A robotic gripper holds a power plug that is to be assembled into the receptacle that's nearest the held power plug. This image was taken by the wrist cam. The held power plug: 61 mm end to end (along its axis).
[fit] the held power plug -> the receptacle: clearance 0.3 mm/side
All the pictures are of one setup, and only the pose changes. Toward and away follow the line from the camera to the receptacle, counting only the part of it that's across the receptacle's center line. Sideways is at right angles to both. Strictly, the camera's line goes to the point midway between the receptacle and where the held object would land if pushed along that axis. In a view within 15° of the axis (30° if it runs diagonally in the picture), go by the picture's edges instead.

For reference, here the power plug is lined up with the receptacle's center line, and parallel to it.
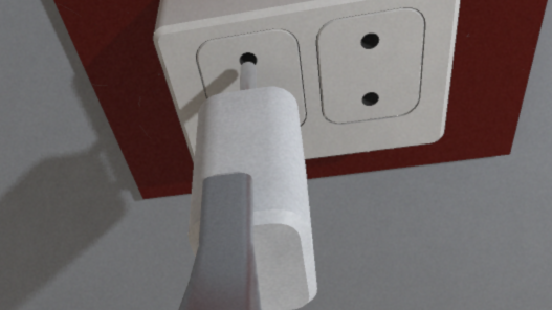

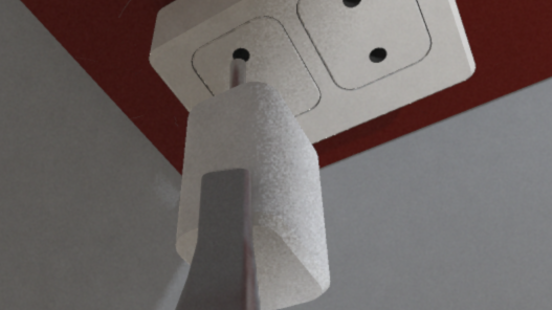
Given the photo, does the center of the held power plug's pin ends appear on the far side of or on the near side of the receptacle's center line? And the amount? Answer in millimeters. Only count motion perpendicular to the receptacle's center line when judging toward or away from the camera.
2 mm to the near side
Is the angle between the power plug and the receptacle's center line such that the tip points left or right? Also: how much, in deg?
0 degrees
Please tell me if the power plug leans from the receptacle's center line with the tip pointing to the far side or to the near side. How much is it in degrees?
3 degrees to the near side
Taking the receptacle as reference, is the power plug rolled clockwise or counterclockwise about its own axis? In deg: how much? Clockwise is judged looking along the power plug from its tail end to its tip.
1 degree clockwise
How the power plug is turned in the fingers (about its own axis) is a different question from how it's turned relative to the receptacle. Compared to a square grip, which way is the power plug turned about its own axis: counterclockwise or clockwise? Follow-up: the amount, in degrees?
19 degrees counterclockwise
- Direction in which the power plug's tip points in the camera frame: [0.02, -0.80, 0.61]

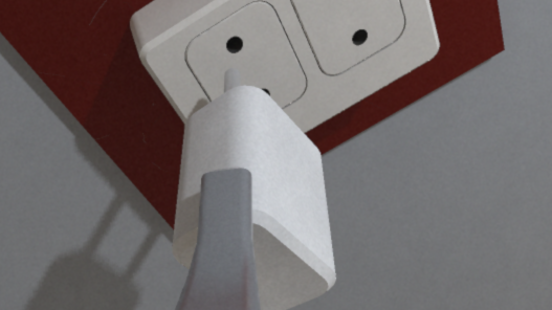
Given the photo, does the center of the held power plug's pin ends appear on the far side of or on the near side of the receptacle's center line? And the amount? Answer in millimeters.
3 mm to the far side
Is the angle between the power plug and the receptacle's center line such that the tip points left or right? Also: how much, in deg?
17 degrees right
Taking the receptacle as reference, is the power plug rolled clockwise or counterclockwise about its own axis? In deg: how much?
13 degrees counterclockwise
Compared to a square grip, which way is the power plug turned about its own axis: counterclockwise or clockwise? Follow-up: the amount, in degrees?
28 degrees counterclockwise
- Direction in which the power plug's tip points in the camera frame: [0.02, -0.77, 0.64]

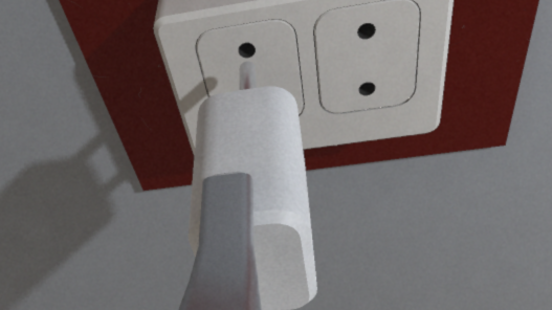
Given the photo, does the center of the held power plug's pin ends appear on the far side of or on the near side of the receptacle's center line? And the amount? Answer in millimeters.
0 mm
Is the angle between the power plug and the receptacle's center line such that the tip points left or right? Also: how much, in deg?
0 degrees
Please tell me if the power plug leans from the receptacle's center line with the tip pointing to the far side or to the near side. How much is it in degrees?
0 degrees
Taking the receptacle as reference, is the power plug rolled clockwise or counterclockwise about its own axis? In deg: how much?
0 degrees
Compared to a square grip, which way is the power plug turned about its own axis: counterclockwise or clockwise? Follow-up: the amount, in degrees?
0 degrees
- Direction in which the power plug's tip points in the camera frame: [0.01, -0.77, 0.64]

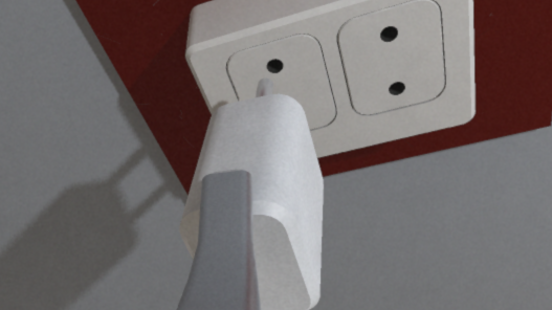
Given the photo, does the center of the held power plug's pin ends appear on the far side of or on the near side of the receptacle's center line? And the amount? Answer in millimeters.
2 mm to the near side
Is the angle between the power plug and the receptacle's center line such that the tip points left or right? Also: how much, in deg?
6 degrees right
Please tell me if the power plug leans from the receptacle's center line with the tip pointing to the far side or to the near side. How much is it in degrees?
6 degrees to the far side
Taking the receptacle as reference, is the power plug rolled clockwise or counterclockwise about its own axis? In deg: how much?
0 degrees
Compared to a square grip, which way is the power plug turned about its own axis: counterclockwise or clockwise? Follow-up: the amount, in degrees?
8 degrees counterclockwise
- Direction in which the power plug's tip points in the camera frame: [0.14, -0.70, 0.70]

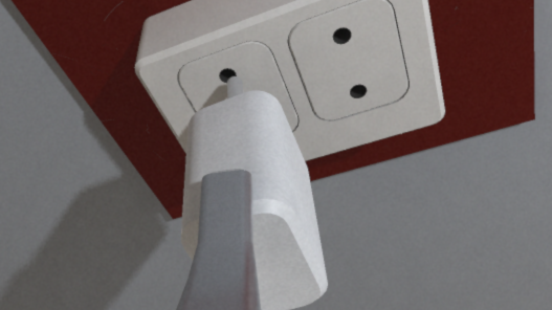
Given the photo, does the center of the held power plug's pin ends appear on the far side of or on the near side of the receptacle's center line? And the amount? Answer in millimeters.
0 mm
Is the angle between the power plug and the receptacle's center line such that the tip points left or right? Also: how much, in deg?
1 degree left
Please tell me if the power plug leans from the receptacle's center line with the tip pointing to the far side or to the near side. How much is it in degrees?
5 degrees to the far side
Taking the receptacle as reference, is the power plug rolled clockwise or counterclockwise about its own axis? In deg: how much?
1 degree counterclockwise
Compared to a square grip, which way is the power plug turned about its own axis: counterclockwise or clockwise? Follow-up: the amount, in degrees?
12 degrees counterclockwise
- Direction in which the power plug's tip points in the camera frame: [-0.01, -0.71, 0.70]
